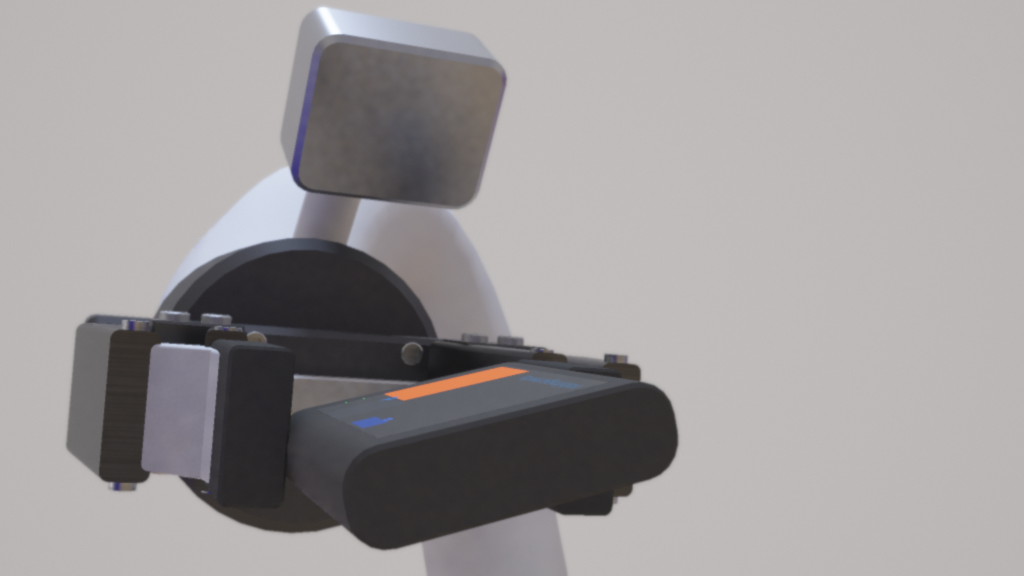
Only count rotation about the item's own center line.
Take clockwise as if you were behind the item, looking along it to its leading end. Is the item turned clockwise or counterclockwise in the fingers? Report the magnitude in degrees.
16 degrees clockwise

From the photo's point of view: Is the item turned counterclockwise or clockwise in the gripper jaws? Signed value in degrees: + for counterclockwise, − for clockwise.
+16

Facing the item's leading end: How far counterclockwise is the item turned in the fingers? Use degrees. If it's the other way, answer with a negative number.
+16
